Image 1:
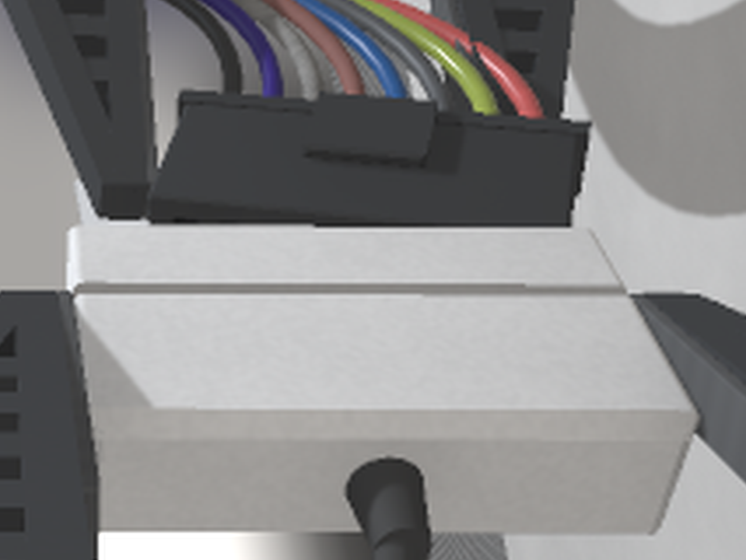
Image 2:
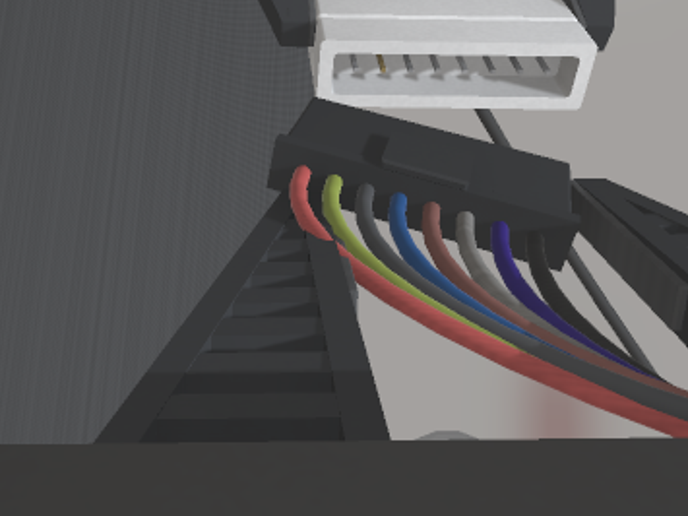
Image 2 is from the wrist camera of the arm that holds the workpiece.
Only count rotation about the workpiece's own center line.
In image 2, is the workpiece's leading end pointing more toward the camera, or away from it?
away

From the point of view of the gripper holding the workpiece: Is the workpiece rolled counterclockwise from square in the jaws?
no
